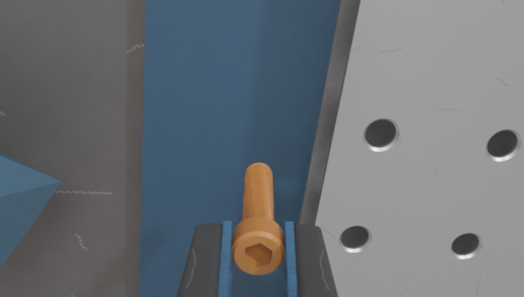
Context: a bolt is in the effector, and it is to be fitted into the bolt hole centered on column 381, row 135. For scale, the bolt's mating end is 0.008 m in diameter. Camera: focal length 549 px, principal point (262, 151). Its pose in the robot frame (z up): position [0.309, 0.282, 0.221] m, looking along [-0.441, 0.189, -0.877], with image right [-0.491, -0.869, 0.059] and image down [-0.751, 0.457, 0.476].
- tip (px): (258, 174)
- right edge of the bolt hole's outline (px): (396, 130)
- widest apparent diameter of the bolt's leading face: 26 px
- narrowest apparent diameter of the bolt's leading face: 23 px
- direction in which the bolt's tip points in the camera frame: [0.00, -0.44, 0.90]
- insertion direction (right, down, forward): [-0.06, -0.48, 0.88]

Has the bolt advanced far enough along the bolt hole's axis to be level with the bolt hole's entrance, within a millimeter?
no
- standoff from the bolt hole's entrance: 6.7 mm
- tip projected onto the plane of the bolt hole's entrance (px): (257, 162)

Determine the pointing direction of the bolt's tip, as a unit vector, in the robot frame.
[-0.06, -0.03, -1.00]

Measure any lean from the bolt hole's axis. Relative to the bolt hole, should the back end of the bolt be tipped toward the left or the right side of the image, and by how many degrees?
Toward the right side, 2 degrees

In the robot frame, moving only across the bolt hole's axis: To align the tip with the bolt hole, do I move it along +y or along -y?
-y

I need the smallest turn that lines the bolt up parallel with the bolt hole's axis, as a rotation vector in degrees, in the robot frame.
[2, -4, 0]

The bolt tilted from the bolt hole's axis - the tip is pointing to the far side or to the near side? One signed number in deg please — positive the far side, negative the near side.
3

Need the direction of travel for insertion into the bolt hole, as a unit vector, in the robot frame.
[0.00, 0.00, -1.00]

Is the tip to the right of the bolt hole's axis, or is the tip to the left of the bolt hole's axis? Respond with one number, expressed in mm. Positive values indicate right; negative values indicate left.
-37.7

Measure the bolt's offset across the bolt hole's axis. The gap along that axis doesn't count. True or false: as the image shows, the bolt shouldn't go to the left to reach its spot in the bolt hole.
True
